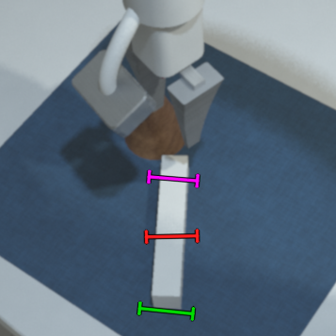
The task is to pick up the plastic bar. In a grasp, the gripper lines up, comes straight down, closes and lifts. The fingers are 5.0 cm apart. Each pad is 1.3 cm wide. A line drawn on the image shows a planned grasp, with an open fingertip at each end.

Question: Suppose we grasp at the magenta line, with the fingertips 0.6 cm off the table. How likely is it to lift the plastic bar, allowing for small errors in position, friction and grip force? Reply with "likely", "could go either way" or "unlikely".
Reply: likely
